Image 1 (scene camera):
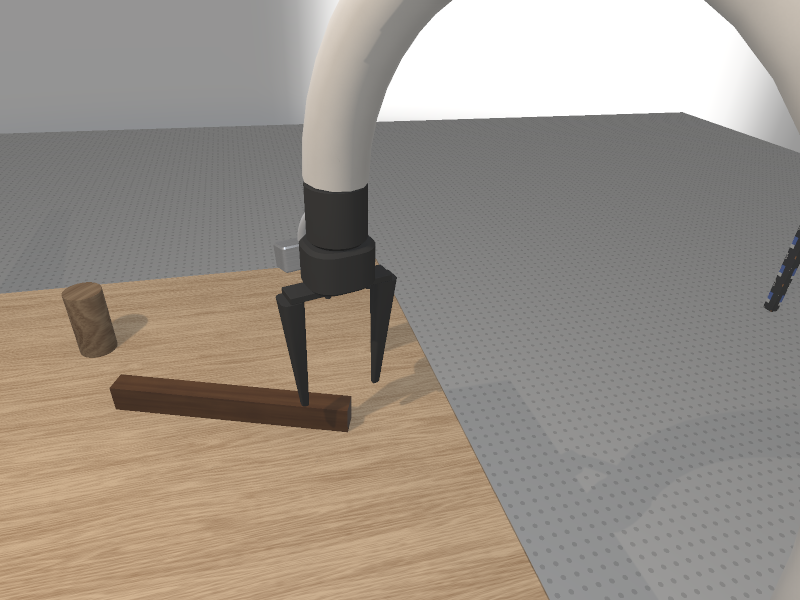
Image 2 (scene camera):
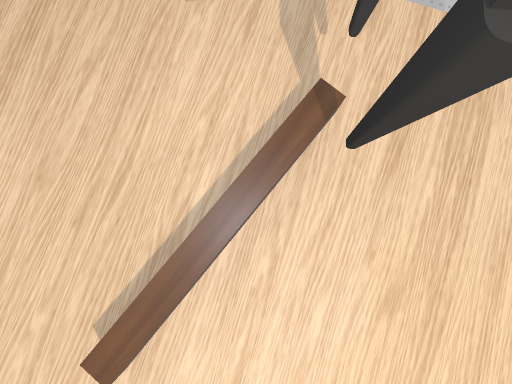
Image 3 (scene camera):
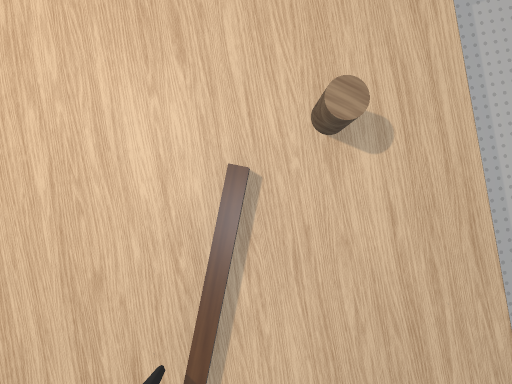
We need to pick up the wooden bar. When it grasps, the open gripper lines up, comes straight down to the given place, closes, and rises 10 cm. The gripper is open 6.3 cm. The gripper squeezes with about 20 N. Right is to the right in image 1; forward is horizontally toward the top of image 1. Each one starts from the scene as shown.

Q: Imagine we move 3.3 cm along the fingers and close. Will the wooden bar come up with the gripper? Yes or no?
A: No

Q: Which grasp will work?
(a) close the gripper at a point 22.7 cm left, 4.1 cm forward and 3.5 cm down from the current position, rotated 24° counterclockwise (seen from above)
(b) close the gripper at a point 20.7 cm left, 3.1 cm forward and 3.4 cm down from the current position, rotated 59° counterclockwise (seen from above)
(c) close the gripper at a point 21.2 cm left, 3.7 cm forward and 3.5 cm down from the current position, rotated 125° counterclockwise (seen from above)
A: (b)

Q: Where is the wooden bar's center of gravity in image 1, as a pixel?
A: (232, 402)

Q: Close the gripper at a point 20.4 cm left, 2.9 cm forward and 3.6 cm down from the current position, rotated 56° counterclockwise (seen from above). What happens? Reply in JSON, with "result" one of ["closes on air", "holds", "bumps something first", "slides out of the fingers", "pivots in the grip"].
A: {"result": "holds"}

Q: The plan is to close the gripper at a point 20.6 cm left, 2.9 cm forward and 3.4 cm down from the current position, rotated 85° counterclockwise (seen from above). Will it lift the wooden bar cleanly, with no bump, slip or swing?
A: No.

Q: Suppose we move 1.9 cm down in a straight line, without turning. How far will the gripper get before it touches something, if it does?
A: All the way
